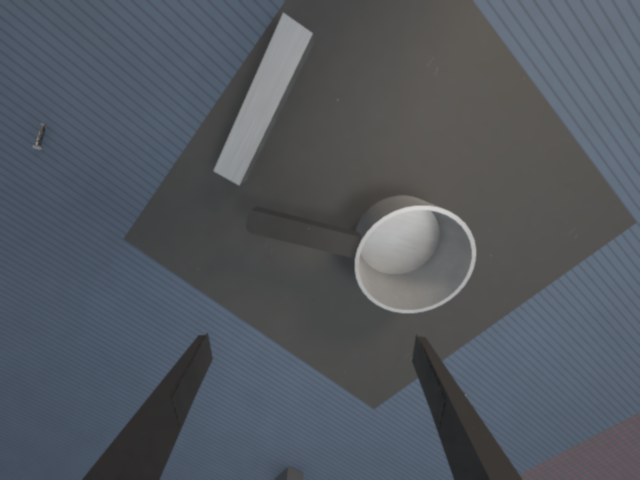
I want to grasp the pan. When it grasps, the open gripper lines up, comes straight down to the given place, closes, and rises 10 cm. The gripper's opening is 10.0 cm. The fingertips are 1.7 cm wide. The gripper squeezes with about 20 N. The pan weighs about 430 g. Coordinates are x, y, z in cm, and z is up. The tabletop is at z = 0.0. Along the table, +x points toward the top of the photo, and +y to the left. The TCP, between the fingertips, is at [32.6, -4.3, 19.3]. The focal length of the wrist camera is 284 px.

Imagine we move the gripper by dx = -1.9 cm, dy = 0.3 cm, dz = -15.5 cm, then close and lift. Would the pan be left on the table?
No.
